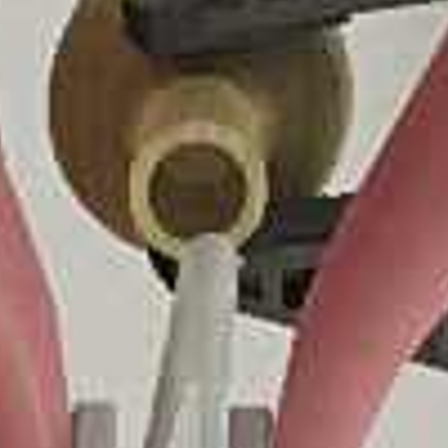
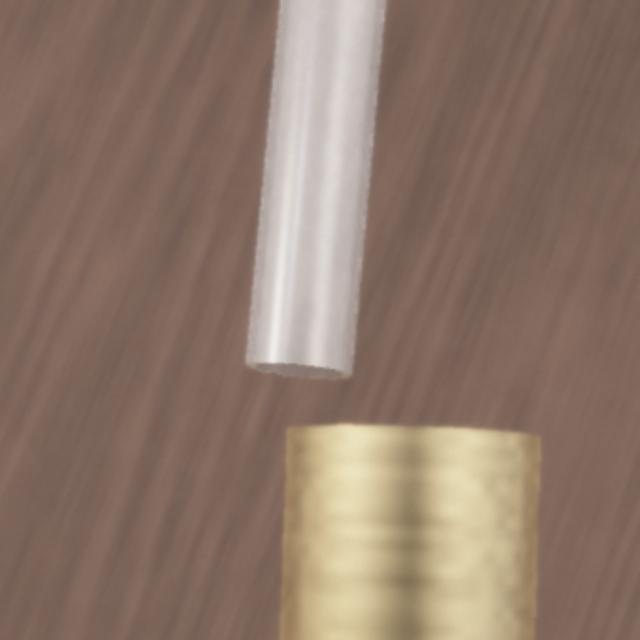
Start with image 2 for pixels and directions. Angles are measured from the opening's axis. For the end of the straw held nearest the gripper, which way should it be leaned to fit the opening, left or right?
left
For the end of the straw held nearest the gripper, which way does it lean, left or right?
right
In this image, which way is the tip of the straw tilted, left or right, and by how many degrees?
Left, 3.2 degrees
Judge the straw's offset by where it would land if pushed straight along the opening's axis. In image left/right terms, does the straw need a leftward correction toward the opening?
No
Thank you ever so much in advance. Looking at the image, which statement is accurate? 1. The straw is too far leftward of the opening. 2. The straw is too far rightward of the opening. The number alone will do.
1
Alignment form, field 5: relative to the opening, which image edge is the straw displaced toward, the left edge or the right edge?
Left edge
